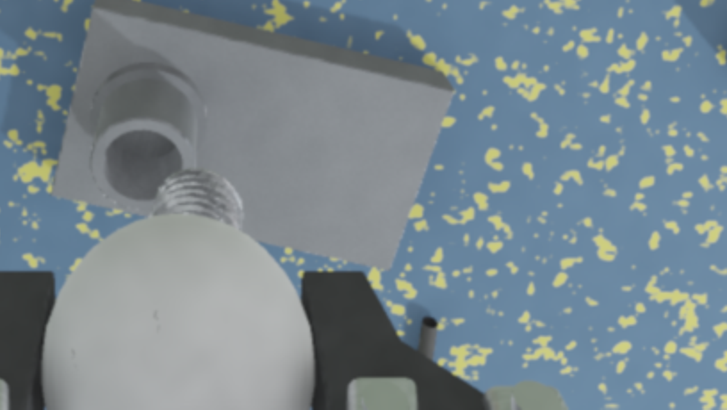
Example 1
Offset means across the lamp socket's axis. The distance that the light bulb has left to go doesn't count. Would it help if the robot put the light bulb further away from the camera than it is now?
Yes

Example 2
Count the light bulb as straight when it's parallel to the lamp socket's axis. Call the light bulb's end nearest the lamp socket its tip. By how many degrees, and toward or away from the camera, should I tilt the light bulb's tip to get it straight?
4 degrees, toward the camera.

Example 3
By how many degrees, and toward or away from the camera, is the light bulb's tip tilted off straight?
4 degrees, away from the camera.

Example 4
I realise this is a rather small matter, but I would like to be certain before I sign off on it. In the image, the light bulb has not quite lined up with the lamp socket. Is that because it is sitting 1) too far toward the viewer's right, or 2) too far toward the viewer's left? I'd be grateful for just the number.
1

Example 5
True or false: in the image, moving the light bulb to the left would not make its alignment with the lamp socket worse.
True

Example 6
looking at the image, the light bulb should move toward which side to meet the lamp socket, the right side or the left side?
the left side

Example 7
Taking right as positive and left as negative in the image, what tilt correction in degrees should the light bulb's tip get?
-4°

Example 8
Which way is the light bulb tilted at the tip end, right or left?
Right
